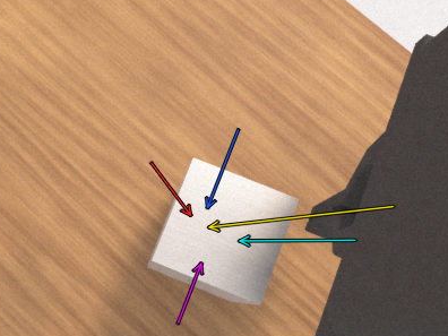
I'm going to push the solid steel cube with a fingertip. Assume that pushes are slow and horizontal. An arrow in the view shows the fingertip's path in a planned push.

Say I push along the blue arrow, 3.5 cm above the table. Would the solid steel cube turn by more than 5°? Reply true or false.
true
